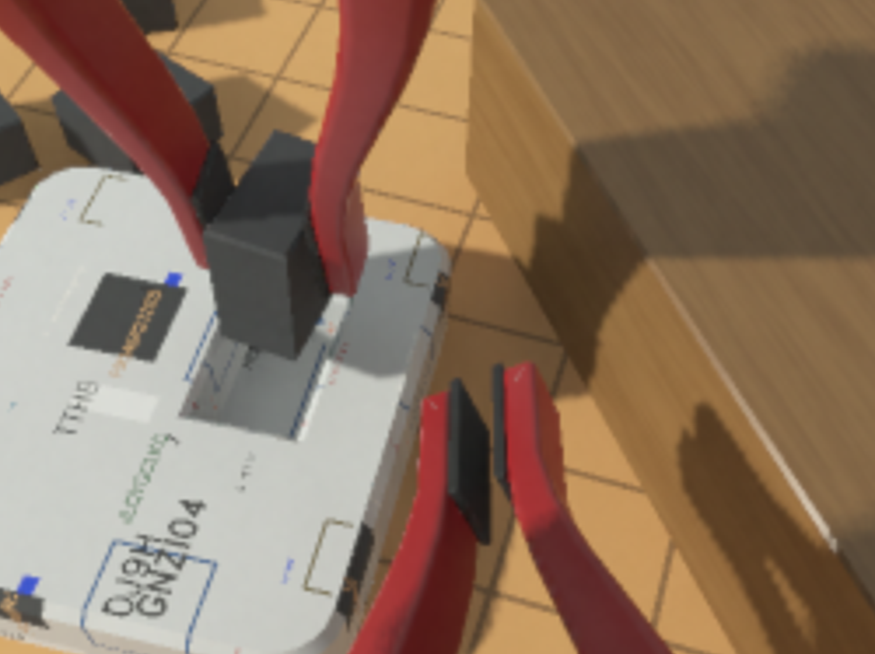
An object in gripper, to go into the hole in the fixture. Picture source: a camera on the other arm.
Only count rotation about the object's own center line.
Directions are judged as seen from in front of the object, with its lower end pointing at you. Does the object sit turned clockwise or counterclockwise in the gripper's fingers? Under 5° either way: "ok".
counterclockwise
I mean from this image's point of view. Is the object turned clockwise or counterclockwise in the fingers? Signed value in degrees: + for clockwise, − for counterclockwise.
+8
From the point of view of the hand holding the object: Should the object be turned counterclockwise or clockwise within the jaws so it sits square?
counterclockwise
